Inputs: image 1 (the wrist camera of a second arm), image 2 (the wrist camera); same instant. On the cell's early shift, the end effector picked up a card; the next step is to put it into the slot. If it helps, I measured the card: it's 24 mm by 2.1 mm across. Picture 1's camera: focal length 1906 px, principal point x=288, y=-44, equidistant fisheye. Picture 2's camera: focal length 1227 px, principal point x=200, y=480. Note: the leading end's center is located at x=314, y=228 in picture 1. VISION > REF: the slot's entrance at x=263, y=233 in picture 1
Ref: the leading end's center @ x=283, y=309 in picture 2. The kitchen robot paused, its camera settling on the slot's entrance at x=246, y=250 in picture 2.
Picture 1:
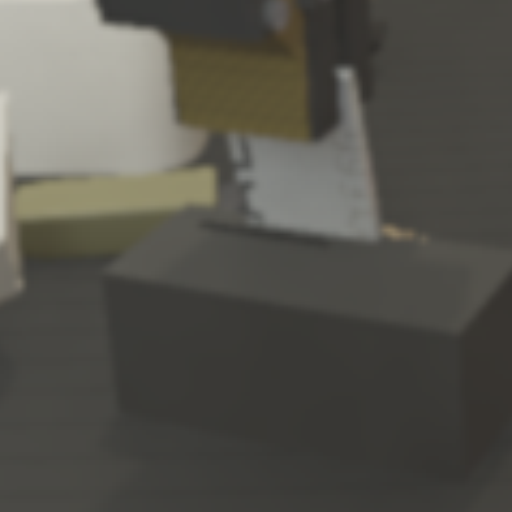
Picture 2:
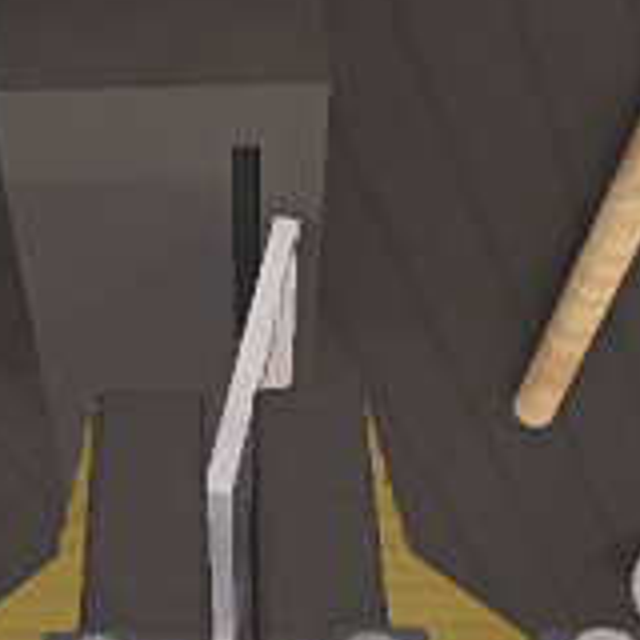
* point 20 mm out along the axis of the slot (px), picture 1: x=254, y=123
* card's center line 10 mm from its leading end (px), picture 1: x=304, y=180
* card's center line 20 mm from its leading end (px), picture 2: x=246, y=465
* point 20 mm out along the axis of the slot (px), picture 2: x=251, y=412
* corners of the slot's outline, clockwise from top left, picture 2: x=231, y=146, x=260, y=145, x=258, y=338, x=234, y=338
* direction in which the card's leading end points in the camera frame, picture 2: [0.21, -0.78, 0.58]
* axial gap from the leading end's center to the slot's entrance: 0 mm
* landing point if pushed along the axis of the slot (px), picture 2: x=283, y=306
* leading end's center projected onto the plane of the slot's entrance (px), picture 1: x=314, y=231
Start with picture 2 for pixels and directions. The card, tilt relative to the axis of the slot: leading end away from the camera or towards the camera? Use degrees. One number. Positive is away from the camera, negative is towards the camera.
1
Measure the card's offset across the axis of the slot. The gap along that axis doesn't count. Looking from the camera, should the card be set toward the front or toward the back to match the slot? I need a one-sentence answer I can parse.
It should be set toward the front.
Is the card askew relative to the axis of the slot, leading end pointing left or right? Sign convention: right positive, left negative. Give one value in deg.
12
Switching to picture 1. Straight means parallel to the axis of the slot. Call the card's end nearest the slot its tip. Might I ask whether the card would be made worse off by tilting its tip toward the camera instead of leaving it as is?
No
